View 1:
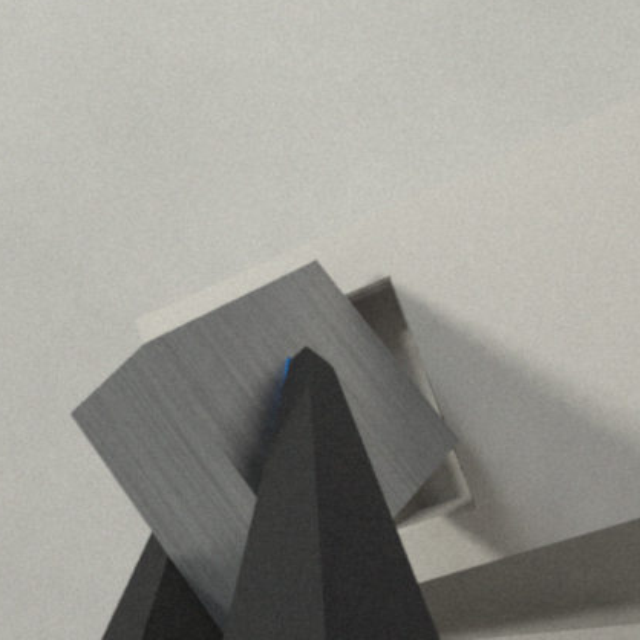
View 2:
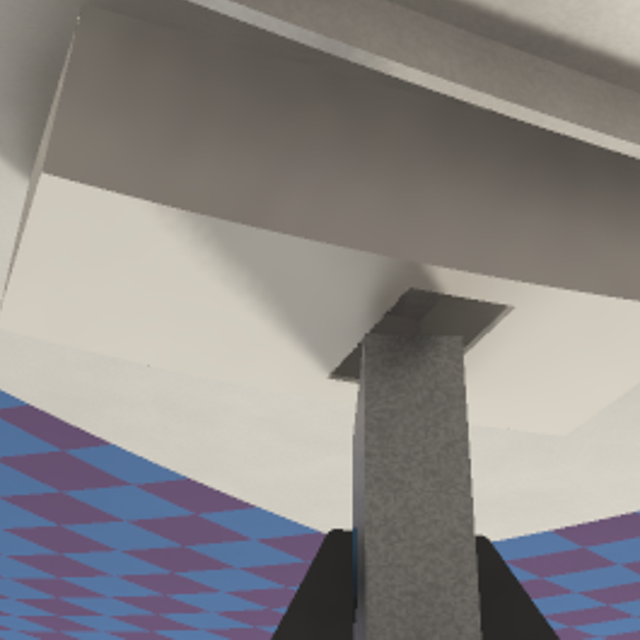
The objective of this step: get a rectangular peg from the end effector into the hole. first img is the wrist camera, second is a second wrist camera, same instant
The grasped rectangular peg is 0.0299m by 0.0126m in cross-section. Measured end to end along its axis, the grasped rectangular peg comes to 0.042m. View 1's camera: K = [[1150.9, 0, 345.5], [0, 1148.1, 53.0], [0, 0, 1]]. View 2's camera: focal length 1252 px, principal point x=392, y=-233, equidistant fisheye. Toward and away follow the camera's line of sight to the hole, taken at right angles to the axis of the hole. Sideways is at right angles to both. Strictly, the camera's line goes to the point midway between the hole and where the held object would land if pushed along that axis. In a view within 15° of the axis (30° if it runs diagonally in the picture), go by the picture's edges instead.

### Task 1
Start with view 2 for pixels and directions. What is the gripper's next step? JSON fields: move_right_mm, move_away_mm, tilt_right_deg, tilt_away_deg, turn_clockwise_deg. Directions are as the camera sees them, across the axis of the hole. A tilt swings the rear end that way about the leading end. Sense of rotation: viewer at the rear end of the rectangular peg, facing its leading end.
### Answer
{"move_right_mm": 1.4, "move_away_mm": -5.1, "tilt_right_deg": -2, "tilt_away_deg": 8, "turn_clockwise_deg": 17}
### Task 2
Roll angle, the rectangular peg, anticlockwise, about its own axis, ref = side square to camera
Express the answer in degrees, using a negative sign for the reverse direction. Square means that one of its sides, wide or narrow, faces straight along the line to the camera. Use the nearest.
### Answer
-5
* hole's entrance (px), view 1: x=386, y=405
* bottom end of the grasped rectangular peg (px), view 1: x=354, y=375
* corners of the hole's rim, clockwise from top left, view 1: x=307, y=313, x=388, y=280, x=472, y=506, x=385, y=534
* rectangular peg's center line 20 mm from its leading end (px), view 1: x=289, y=425
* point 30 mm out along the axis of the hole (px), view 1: x=276, y=454
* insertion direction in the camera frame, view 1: [0.45, 0.09, 0.89]
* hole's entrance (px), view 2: x=415, y=345
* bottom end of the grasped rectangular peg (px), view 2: x=404, y=392
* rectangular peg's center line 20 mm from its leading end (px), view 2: x=407, y=520
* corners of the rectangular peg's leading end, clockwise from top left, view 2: x=364, y=333, x=462, y=335, x=438, y=442, x=352, y=440
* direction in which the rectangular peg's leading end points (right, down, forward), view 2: [-0.02, -0.51, 0.86]
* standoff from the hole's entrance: 5.0 mm
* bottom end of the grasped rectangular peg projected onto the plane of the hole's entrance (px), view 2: x=404, y=360
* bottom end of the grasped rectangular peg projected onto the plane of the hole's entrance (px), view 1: x=370, y=369
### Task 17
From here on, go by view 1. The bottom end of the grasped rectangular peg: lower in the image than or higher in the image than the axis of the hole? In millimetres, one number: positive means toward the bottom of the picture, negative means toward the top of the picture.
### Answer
-5.2
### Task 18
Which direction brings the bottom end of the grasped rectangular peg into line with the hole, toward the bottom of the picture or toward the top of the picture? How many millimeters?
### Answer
5.2 mm down
